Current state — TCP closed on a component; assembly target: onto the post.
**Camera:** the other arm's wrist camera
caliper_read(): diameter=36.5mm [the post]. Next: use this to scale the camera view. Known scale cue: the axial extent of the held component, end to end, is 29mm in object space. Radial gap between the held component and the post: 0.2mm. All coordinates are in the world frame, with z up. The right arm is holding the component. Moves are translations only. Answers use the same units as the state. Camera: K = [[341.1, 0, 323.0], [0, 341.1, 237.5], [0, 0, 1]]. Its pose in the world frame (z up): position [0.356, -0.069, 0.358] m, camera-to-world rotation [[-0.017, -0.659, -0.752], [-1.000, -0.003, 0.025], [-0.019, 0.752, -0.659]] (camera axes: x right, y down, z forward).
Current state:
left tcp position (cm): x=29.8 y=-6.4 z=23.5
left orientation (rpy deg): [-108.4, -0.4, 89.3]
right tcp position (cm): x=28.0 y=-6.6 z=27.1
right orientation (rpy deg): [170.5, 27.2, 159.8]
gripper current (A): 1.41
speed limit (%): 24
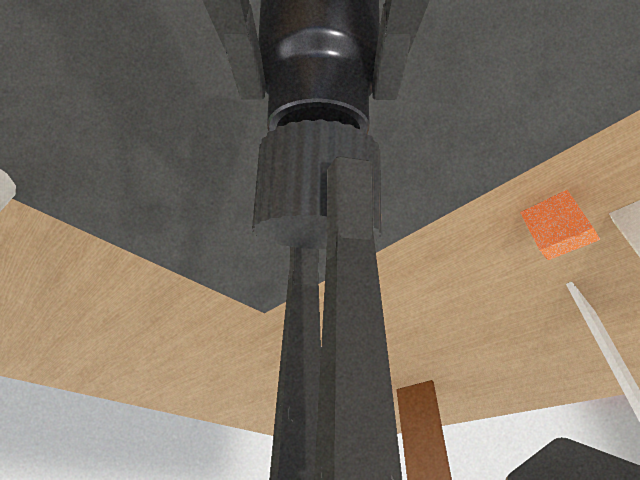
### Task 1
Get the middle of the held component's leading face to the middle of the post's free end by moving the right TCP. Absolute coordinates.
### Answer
x=28.3 y=-6.5 z=26.1

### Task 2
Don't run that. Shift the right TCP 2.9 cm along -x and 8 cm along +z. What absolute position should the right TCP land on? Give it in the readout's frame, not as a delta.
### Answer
x=25.1 y=-6.6 z=35.1
